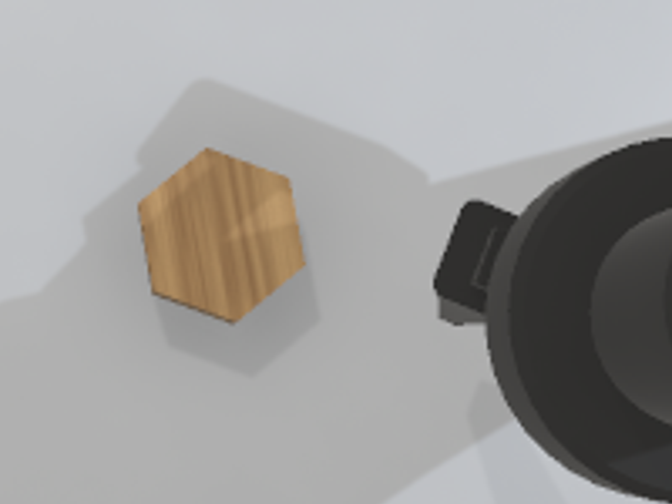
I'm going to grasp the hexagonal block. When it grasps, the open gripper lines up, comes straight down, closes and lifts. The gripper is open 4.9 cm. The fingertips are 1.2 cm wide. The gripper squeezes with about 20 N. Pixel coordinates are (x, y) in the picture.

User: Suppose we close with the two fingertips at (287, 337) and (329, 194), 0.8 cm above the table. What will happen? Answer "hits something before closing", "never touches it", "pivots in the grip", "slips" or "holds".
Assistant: slips
